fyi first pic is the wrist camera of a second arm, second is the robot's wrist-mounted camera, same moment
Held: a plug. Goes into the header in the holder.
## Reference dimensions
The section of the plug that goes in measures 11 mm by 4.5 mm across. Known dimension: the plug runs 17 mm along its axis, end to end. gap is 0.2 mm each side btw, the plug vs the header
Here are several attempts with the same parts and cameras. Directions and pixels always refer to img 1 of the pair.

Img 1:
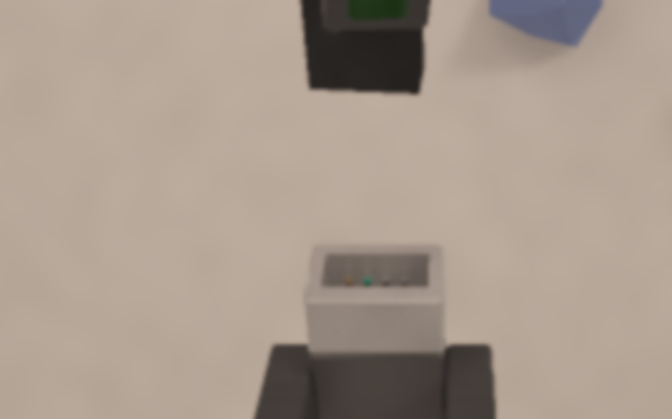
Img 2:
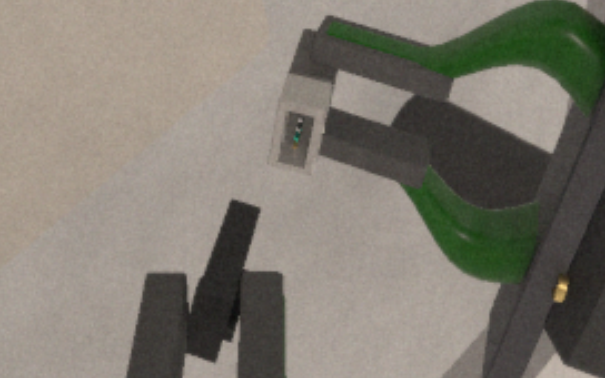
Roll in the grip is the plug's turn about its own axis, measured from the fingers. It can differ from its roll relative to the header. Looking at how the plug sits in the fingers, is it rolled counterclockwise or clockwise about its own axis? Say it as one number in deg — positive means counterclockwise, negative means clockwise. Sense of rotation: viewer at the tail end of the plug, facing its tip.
-13
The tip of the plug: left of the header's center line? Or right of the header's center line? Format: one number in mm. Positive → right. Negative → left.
0
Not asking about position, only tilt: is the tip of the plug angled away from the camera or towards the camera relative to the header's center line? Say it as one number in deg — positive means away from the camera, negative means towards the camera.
0
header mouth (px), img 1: (376, 270)

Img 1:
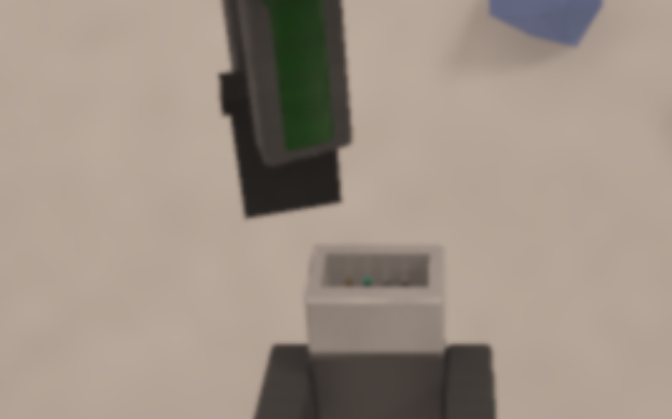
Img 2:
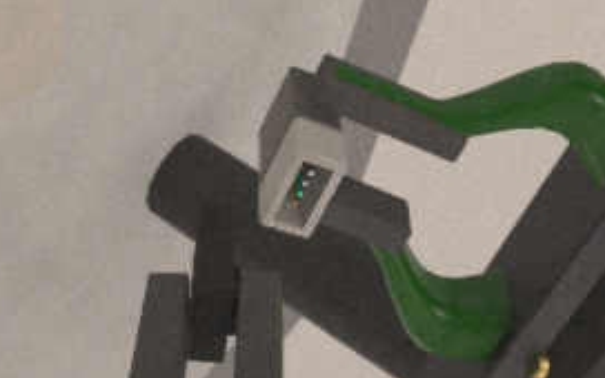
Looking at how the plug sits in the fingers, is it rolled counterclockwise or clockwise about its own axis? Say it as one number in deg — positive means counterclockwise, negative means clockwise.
-9
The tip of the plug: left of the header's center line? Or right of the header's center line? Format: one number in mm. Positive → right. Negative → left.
-9
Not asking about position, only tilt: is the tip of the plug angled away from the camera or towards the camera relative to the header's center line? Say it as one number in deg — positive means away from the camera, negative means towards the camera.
2
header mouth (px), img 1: (376, 270)

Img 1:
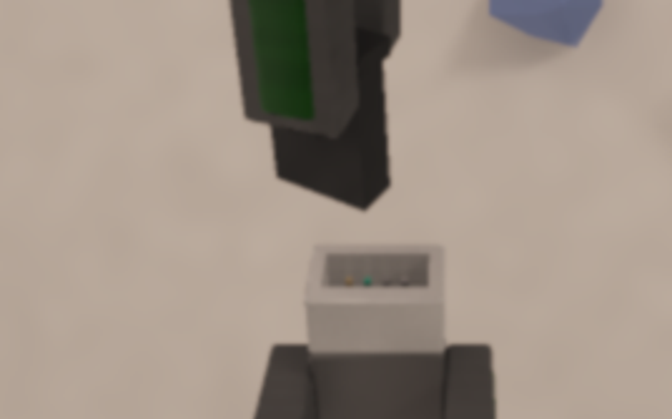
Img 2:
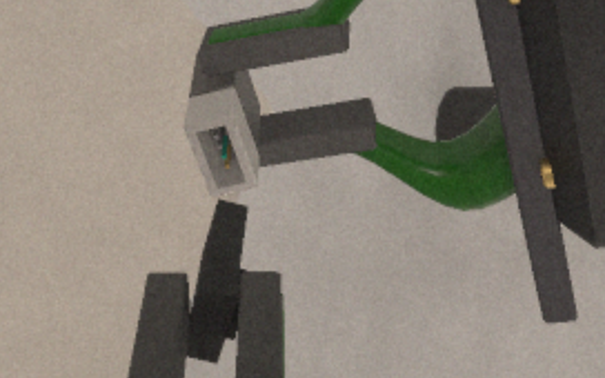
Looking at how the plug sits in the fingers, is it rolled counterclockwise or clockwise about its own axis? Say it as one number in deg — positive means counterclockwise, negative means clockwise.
-15
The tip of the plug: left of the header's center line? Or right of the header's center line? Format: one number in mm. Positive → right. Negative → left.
-4
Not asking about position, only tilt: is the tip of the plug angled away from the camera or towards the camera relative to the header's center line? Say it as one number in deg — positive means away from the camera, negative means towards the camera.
-4
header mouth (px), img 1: (376, 270)

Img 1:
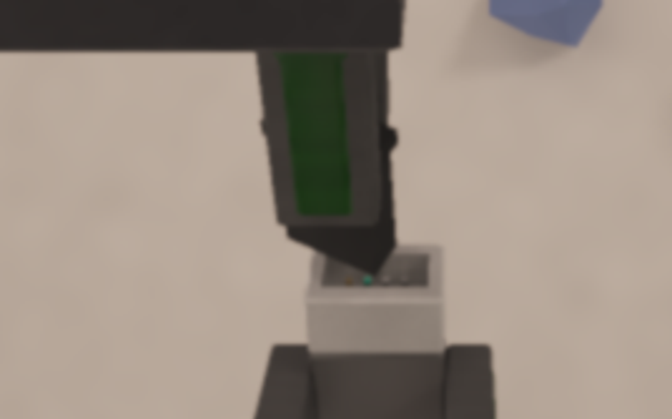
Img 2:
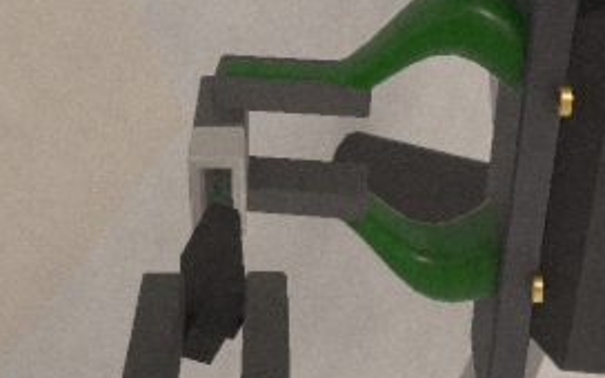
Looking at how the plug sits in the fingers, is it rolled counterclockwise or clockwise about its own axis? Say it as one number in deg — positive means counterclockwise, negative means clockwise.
-27
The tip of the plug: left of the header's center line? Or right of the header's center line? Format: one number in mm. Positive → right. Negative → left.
-3
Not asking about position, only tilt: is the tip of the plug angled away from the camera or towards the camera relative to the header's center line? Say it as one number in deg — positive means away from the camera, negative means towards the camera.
6
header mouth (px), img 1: (376, 270)

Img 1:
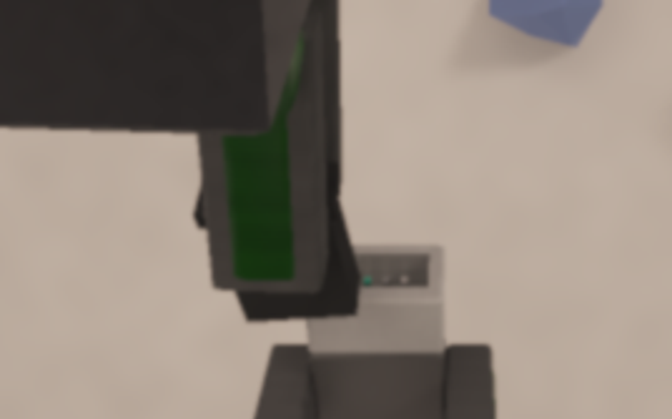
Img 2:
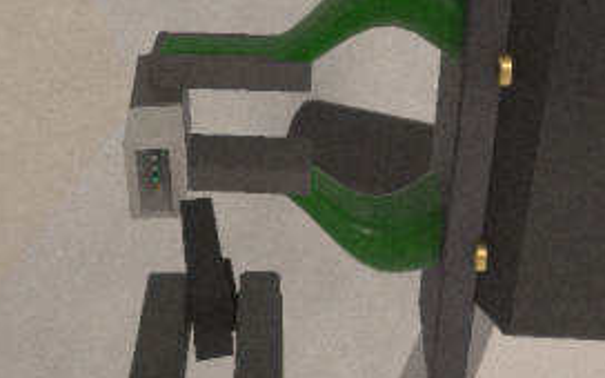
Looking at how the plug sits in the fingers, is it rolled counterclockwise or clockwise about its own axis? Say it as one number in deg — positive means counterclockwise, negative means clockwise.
-1
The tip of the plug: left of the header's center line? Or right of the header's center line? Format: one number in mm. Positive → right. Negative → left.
-7
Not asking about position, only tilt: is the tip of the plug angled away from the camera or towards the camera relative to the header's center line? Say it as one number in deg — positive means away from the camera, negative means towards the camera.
7
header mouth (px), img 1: (376, 270)
